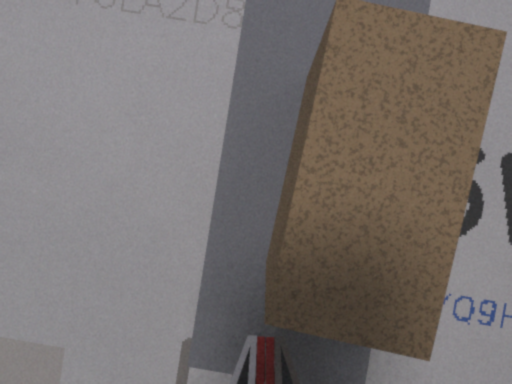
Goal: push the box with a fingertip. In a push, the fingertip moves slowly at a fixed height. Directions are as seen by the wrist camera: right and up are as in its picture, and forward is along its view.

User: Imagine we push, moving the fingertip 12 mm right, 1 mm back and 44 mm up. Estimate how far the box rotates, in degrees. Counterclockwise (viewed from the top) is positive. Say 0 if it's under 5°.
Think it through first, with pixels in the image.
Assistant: The push goes from (265, 352) to (305, 207).
In the image, it goes mostly up.
The center of mass is at (351, 180). Projected to the push's height, it's at (339, 180).
The push's line passes left of the center of mass.
Pushing up, left of the center of mass, turns it clockwise.
Answer: -6
